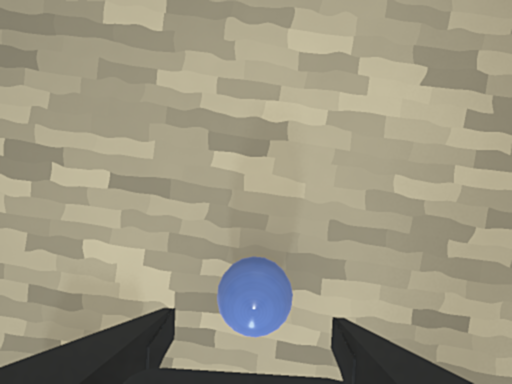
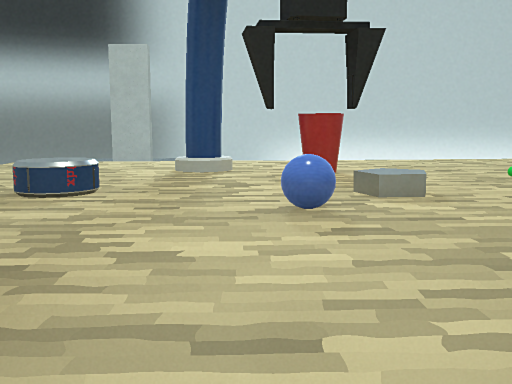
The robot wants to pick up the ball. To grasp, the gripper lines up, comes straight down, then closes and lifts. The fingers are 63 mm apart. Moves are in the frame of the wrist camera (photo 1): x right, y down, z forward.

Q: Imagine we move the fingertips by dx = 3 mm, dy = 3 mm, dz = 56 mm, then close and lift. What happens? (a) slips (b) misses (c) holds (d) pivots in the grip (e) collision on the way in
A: c

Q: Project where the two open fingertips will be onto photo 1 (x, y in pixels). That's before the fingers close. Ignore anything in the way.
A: (206, 285) and (312, 291)

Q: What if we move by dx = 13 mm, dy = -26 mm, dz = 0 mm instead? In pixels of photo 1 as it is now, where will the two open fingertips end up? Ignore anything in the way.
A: (206, 259) and (362, 267)

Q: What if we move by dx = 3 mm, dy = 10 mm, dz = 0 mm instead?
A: (181, 348) and (337, 357)
